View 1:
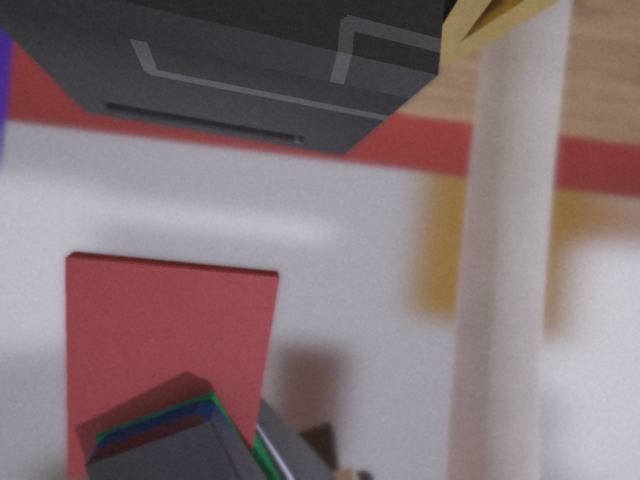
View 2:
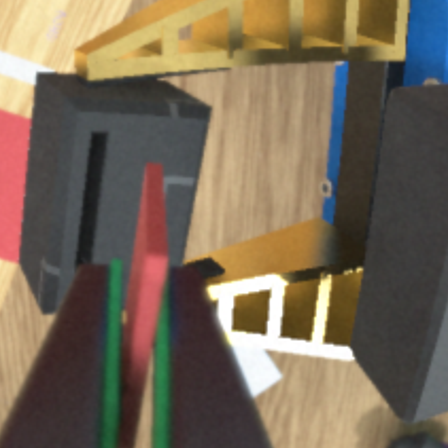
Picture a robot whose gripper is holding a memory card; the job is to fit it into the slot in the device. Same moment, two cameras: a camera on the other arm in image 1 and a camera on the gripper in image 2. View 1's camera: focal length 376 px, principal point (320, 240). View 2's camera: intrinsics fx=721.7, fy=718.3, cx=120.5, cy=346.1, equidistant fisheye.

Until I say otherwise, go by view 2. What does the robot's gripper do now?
Tilt the memory card's back end 20.2° to the right and 3.2° toward the bottom of the picture, pivoting on its leading end. Move the memory card 2 mm to the left and 1 mm toward the bottom of the picture. Then slide it straight in.
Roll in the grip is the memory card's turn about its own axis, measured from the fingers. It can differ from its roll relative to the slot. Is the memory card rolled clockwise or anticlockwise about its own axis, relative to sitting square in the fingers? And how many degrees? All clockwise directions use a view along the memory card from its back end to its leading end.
clockwise, 6.4°
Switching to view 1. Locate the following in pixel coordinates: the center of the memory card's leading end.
(180, 263)
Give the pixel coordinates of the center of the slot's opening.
(208, 124)
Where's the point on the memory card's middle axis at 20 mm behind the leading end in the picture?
(169, 401)
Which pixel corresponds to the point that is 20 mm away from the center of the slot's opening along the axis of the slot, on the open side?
(190, 279)
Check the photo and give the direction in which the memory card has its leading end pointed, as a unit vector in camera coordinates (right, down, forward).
[0.18, -0.94, -0.28]
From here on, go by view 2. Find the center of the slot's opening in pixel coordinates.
(91, 205)
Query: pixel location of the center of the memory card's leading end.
(142, 243)
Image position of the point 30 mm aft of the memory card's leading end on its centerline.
(139, 353)
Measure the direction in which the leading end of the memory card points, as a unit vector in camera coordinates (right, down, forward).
[0.03, -0.51, 0.86]
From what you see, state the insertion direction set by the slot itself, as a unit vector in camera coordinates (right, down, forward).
[-0.31, -0.53, 0.79]
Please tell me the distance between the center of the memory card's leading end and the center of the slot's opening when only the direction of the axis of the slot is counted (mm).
18 mm
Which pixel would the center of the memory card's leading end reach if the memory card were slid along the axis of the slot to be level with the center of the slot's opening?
(104, 198)
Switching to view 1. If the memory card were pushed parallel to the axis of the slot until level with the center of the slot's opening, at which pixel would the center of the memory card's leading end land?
(197, 116)
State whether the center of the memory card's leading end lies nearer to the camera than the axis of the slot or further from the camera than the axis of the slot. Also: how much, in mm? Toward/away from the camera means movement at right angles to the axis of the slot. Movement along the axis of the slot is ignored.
nearer, 2 mm
